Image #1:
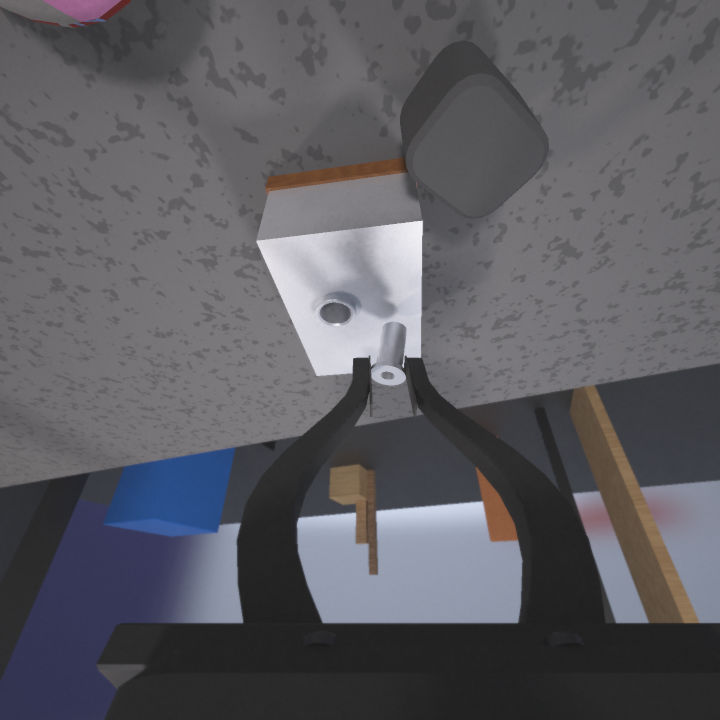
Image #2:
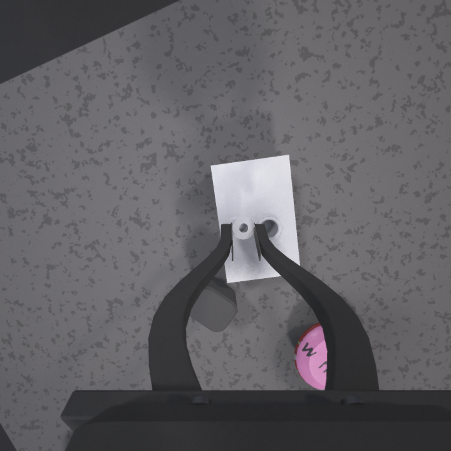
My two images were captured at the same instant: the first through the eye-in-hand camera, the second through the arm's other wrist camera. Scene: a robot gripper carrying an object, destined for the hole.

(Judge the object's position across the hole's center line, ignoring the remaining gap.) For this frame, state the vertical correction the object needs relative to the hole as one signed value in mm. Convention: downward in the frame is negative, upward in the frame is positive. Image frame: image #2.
-4.5 mm
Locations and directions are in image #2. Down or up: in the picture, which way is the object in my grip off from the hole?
up
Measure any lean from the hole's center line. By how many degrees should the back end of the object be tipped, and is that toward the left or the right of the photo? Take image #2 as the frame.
10.1°, toward the left.
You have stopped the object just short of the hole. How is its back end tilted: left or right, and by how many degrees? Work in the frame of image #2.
Right, 10.1°
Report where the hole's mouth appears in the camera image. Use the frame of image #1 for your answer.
(335, 314)
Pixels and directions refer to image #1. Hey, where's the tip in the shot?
(394, 329)
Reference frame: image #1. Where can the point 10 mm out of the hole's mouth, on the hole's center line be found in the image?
(334, 332)
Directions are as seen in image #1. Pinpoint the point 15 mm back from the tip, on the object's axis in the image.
(390, 356)
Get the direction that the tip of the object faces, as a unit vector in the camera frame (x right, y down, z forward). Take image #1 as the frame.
[0.17, -0.81, 0.56]
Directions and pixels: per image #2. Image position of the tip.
(235, 223)
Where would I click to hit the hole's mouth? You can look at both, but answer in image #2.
(269, 228)
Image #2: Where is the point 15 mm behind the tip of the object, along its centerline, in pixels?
(240, 226)
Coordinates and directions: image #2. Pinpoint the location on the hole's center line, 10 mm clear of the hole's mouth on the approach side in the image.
(272, 230)
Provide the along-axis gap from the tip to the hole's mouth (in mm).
4.9 mm
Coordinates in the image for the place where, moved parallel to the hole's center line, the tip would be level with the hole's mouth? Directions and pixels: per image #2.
(235, 223)
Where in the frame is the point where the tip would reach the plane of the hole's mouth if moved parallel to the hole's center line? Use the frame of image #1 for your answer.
(393, 321)
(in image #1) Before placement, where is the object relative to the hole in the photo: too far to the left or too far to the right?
It's too far to the right.
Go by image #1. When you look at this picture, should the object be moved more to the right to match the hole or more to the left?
left
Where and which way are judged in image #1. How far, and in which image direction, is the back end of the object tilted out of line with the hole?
10.1° to the left
